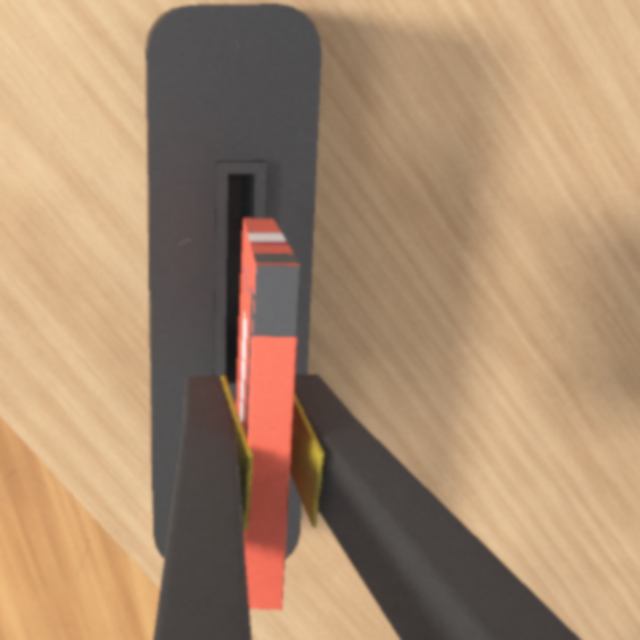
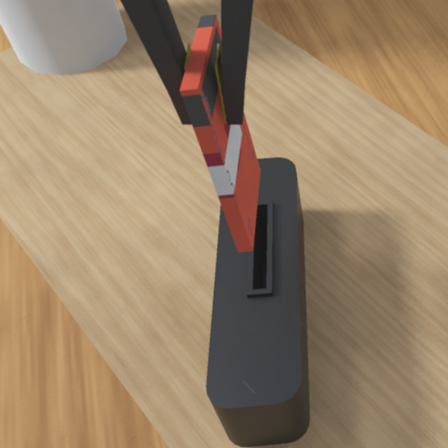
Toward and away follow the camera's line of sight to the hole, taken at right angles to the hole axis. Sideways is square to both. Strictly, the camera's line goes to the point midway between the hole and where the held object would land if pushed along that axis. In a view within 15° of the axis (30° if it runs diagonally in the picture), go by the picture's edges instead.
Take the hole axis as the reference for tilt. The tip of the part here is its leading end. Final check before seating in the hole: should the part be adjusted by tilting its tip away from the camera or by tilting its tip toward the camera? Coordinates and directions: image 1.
It should be adjusted by tilting its tip 7° toward the camera.
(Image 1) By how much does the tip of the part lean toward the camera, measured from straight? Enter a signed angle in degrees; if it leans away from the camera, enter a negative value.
-7°
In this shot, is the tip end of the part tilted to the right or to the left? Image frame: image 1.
It's tilted to the right.
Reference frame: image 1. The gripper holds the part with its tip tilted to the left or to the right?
The tip is tilted to the right.
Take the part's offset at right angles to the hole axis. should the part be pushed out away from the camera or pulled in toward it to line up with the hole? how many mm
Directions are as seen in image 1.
pulled in toward the camera, 4.3 mm
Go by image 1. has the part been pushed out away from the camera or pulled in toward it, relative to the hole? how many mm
pushed out away from the camera, 4.3 mm
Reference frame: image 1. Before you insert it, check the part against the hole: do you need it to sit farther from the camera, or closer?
Closer
